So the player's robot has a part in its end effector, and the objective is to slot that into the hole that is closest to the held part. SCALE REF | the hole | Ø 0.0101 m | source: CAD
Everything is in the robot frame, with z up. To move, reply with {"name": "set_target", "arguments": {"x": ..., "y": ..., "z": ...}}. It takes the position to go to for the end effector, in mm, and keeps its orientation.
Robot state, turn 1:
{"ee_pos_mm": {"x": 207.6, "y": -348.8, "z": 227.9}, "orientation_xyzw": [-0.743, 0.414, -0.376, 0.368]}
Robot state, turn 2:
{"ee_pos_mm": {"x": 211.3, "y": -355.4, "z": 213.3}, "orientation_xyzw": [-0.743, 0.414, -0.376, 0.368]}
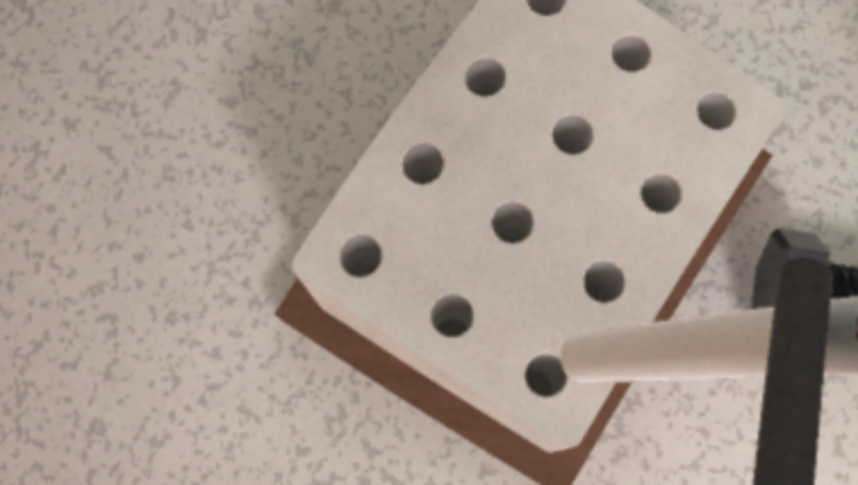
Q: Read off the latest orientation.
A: [-0.743, 0.414, -0.376, 0.368]

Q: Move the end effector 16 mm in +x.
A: {"name": "set_target", "arguments": {"x": 227.3, "y": -355.4, "z": 213.3}}
